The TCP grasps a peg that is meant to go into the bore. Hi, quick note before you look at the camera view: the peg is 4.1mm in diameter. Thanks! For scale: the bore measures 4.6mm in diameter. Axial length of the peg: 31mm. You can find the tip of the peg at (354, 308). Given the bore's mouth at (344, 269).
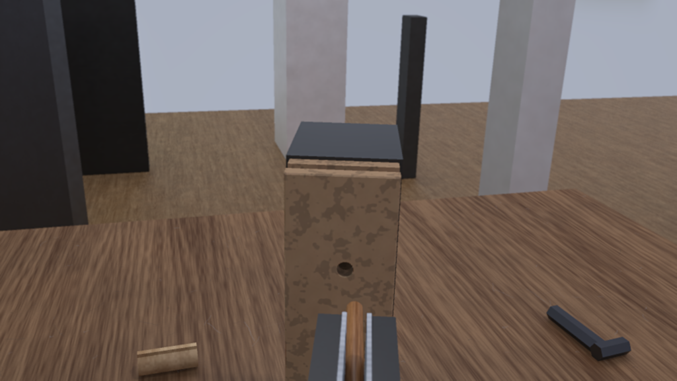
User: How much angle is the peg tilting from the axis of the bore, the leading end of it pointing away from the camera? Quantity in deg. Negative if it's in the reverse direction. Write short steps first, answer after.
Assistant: If it were straight, the peg would be seen about 31° from end-on
It's seen about 33° from end-on
Its back end leans 33 - 31 = 2° farther from the camera, so its leading end points closer to the camera
=> -2
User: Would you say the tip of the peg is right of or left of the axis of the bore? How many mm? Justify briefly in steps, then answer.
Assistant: Leading end at (354, 308), bore at (344, 269)
Gap along the axis ≈ 21.3 mm
Pushed straight in, it lands at (356, 268)
Its miss has a component of 11.3 px right
Scale that way ≈ 3.55 px/mm
Offset = 11.3 / 3.55 = 3.2 mm
=> right, 3.2 mm
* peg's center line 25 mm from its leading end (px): (354, 374)
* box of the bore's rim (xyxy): [336, 262, 353, 276]
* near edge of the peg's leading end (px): (355, 301)
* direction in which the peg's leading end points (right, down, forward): [0.03, -0.37, 0.93]
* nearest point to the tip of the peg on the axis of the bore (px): (341, 309)
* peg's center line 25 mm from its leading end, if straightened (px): (351, 370)
